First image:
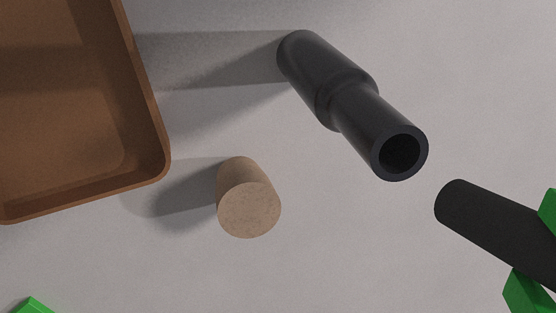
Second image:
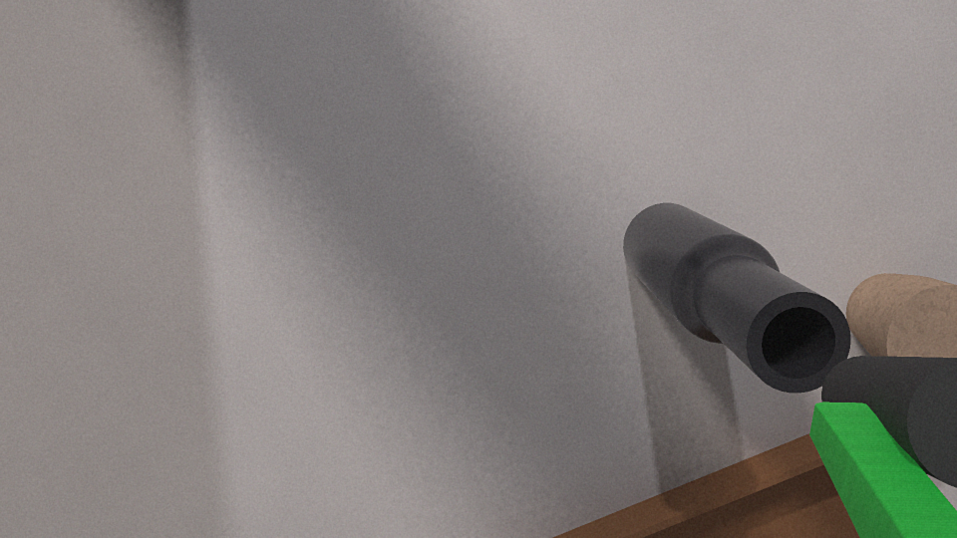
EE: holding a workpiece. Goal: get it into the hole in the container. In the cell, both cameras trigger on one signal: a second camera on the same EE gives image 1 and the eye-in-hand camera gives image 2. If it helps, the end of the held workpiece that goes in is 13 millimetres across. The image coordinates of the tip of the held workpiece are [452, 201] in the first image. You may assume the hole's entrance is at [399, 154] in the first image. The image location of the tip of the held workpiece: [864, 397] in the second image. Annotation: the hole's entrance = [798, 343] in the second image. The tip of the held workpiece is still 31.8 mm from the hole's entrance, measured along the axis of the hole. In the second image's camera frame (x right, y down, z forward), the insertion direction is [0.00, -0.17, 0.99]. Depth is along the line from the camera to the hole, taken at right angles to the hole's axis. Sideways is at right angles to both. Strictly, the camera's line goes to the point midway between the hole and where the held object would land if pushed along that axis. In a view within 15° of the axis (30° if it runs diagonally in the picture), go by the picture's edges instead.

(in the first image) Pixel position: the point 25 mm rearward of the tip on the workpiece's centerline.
[539, 246]
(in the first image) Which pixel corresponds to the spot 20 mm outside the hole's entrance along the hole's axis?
[429, 184]
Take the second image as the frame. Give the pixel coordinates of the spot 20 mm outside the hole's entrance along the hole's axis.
[841, 374]
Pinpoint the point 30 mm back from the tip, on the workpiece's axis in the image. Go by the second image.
[938, 415]
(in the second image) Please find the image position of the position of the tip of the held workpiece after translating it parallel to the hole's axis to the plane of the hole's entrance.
[792, 342]
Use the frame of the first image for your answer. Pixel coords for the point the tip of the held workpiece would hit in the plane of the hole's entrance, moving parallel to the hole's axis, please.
[400, 150]
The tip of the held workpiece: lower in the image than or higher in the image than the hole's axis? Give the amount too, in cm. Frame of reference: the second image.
0.00 cm
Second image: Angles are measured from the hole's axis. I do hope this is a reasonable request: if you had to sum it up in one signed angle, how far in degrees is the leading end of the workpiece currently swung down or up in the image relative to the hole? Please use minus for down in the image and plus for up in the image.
-14°
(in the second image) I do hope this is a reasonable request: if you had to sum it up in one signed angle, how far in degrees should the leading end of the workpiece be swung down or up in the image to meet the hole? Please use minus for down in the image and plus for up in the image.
+14°
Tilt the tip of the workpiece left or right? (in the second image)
Left
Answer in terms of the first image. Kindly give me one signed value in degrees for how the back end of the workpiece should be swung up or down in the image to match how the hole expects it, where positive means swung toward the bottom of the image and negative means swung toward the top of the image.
+14°
